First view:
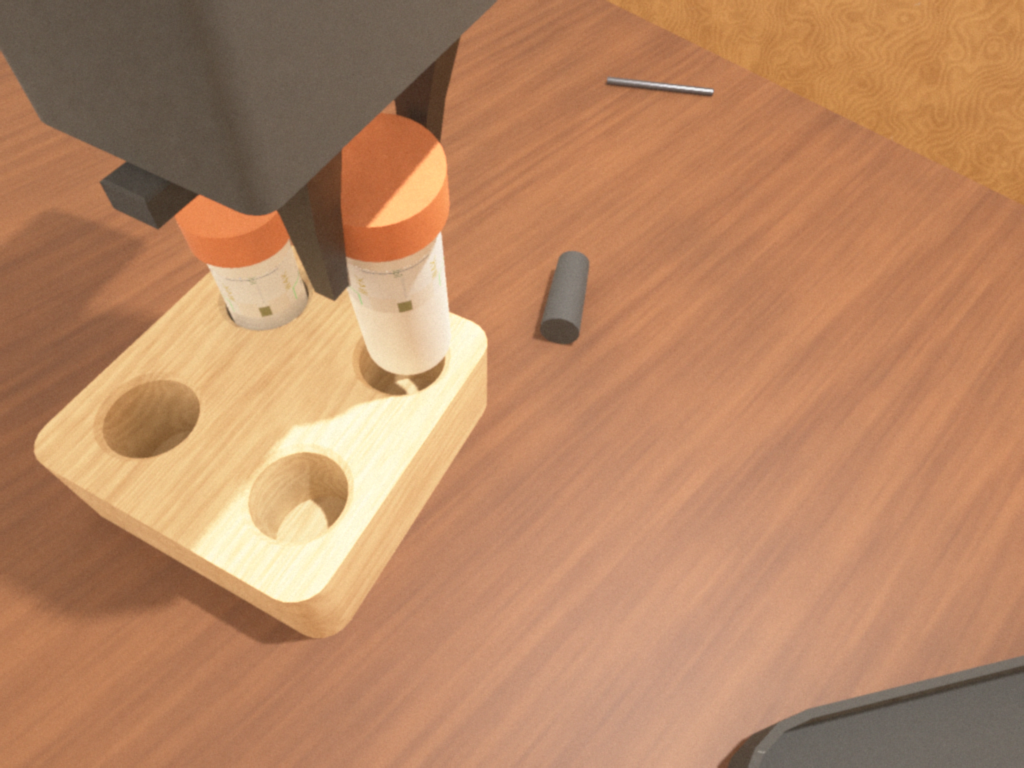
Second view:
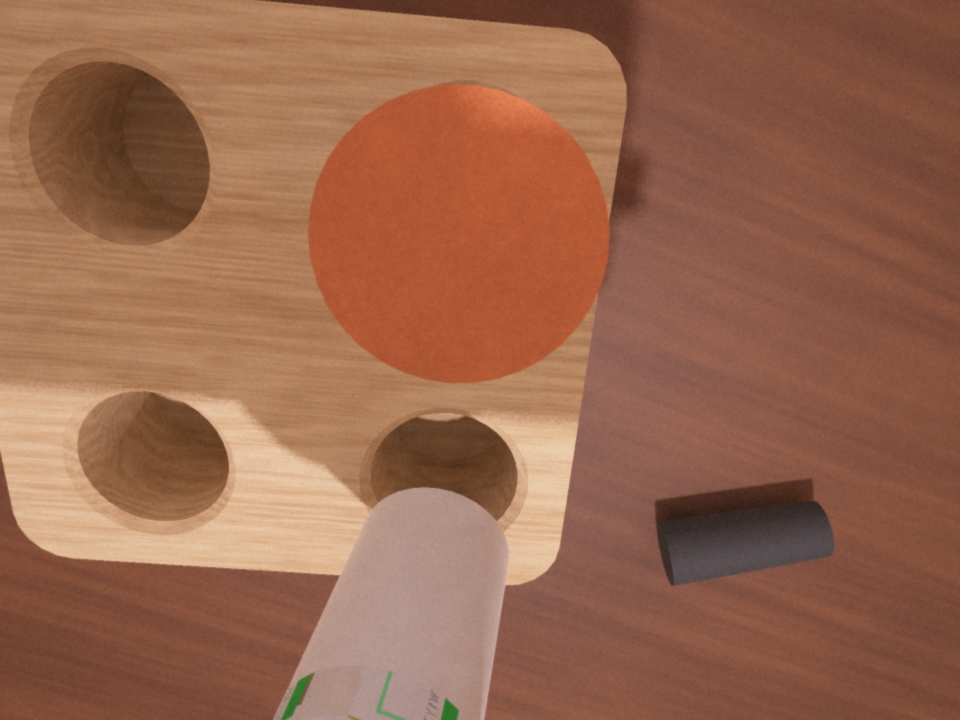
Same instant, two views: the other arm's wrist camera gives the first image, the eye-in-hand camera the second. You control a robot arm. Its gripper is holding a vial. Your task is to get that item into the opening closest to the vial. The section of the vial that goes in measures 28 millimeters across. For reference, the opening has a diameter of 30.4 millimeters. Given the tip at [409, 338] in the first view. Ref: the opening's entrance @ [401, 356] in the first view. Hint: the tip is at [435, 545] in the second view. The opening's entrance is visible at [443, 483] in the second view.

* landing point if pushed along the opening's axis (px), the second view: [439, 503]
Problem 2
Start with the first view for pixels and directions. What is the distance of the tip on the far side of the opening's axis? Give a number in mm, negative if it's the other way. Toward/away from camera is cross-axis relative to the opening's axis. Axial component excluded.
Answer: -3.5
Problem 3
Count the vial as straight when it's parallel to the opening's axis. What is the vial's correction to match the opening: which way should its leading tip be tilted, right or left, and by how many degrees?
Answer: Left, 2 degrees
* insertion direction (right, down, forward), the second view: [0.00, -0.38, 0.93]
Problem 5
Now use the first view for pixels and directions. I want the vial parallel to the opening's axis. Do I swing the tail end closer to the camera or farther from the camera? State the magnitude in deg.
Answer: 9 deg farther
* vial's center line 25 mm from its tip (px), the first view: [400, 297]
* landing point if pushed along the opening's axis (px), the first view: [412, 362]
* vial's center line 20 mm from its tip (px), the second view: [410, 628]
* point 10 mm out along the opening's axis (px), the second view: [441, 512]
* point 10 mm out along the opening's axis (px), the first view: [398, 338]
